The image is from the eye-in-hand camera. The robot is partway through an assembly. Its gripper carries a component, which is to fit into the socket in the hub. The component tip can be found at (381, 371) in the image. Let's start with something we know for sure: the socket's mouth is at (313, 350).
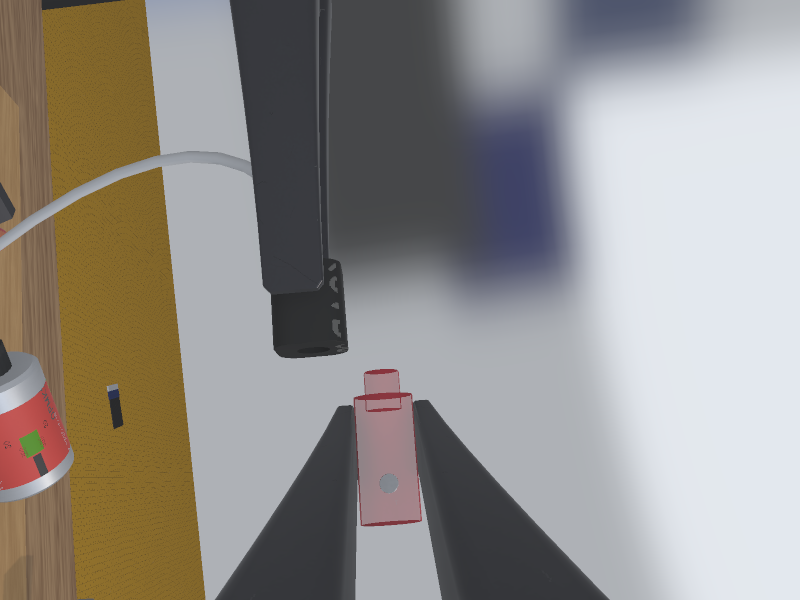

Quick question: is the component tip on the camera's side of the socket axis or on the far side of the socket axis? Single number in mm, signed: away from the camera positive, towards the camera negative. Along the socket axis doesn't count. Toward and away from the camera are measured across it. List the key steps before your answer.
Tip at (381, 371), socket at (313, 350)
Gap along the axis ≈ 10.8 mm
Pushed straight in, it lands at (377, 324)
Its miss has a component of 20.5 px towards the camera
Scale that way ≈ 0.79 px/mm
Offset = 20.5 / 0.79 = 25.9 mm
=> -25.9
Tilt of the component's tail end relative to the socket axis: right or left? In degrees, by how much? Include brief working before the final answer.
Tip at (381, 371)
30 mm back along its center line: (390, 510)
If it were straight, that would be at (393, 510)
The difference has a component of 2.6 px left
At about 4.68 px/mm, that's 2.6 / 4.68 = 0.6 mm
Its tail end leans asin(0.6 / 30) = 1° that way, so its tip points right
=> left, 1°
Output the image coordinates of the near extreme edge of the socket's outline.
(312, 347)
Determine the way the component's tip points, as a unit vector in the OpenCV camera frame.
[-0.07, -0.97, 0.24]
